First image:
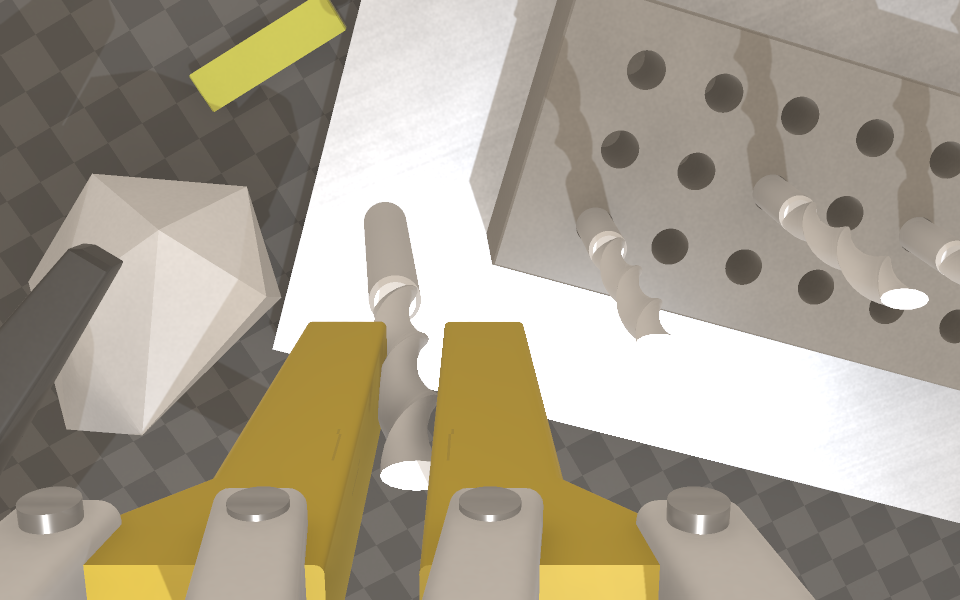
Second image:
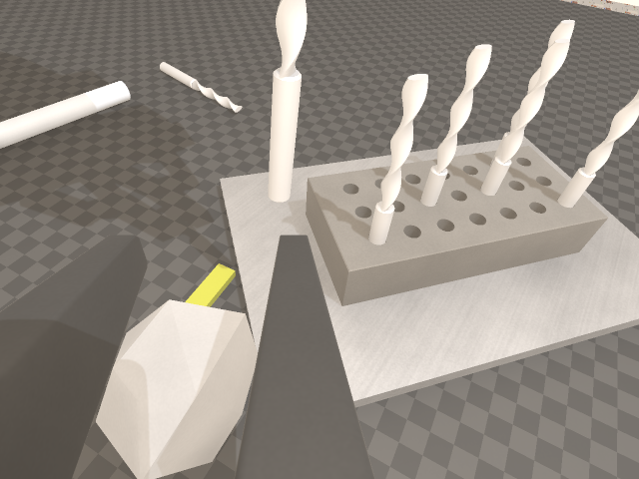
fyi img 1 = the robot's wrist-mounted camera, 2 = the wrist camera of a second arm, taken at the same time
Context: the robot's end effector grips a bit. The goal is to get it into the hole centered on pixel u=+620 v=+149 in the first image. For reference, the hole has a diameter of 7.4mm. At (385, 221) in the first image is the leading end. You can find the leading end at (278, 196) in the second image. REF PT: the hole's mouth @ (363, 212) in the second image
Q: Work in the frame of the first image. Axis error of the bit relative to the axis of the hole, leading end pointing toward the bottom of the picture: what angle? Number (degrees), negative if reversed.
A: -1
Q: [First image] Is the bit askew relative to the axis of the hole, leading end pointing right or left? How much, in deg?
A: left, 4 degrees
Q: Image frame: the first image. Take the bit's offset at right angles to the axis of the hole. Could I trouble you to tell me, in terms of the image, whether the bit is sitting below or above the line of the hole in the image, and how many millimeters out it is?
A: Below, 5.4 mm
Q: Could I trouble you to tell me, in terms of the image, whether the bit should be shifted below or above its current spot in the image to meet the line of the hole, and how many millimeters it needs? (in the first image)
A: Above, 5.4 mm
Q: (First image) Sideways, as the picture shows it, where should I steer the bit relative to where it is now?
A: Further right
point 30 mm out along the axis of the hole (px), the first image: (648, 183)
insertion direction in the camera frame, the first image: [-0.05, -0.31, 0.95]
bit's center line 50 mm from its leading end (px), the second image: (290, 27)
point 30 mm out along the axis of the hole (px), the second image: (375, 153)
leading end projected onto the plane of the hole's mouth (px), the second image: (280, 260)
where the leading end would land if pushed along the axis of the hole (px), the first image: (390, 179)
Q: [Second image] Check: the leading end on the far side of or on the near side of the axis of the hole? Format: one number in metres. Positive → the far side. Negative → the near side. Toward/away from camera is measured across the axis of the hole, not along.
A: -0.0315
